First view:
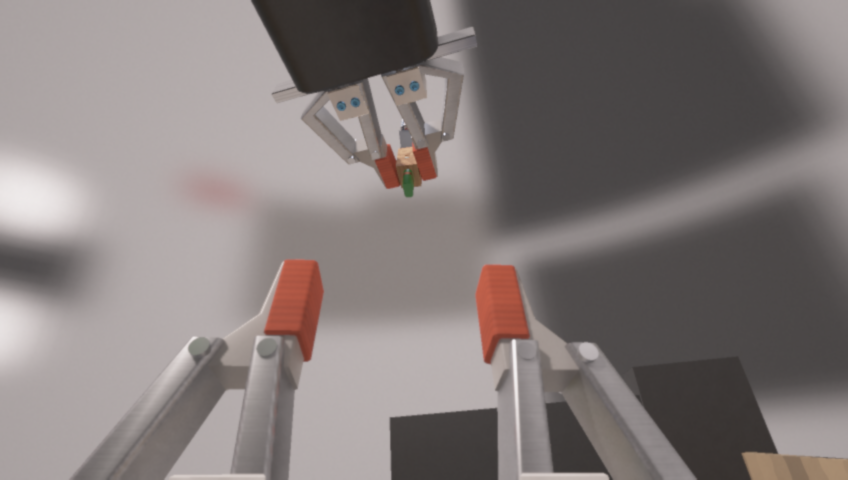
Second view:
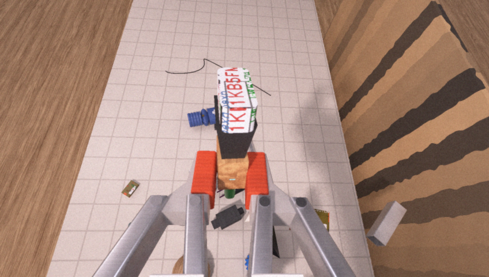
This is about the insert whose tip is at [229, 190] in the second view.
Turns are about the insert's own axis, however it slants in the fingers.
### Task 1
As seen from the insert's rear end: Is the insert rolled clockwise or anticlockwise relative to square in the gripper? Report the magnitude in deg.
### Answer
6.3 deg anticlockwise

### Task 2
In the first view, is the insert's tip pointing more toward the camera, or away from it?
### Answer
Toward
